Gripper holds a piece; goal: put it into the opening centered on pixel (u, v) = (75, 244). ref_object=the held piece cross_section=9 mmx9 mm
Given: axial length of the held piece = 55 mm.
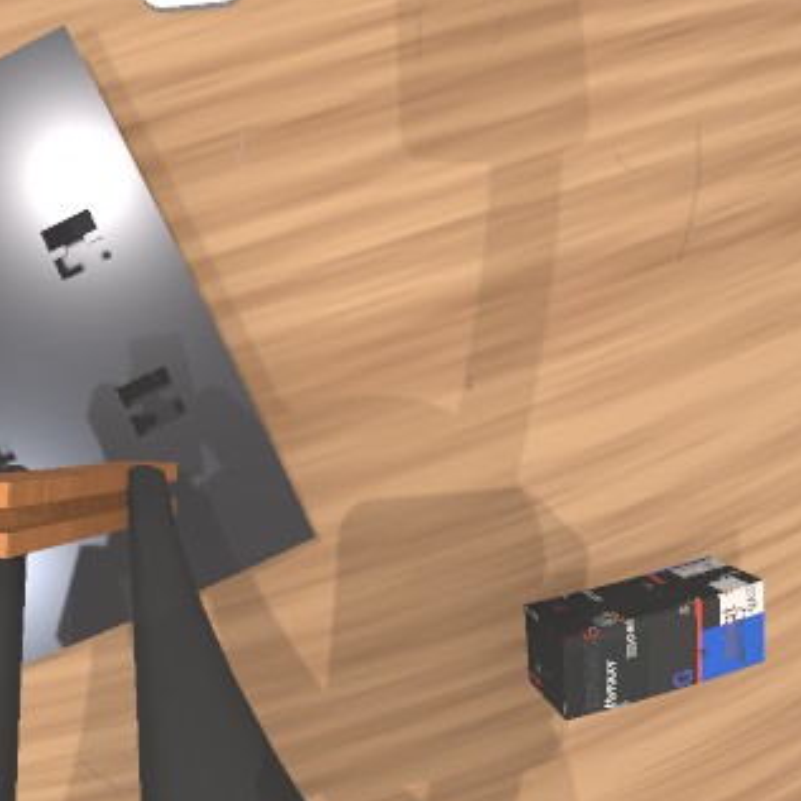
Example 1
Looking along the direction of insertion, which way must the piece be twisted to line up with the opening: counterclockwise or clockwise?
counterclockwise
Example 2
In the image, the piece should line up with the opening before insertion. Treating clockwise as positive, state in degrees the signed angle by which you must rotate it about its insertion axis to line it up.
-26°
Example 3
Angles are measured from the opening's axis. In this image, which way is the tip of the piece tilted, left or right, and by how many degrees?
Right, 19 degrees
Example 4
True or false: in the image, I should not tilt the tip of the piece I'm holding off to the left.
False
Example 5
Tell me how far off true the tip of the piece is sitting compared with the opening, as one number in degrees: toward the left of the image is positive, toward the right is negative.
-19°
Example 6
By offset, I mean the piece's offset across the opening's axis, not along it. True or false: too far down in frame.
True
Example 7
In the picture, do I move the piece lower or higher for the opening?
Move it higher in the picture.
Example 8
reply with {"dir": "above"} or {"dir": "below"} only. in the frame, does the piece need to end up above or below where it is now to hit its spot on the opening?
{"dir": "above"}
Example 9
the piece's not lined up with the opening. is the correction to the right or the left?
to the left
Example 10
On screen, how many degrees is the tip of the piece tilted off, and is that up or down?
4°, down
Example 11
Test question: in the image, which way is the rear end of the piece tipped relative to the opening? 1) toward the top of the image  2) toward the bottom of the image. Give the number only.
1
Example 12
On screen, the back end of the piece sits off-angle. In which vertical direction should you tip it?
Down
